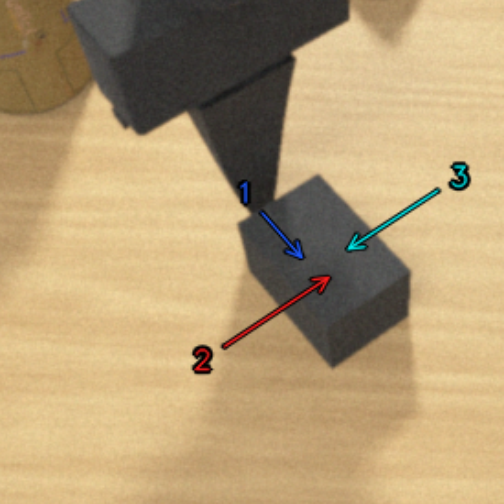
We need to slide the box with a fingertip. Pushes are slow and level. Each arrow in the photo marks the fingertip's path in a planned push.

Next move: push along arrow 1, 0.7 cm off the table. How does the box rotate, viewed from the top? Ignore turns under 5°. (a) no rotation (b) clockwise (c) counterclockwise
a
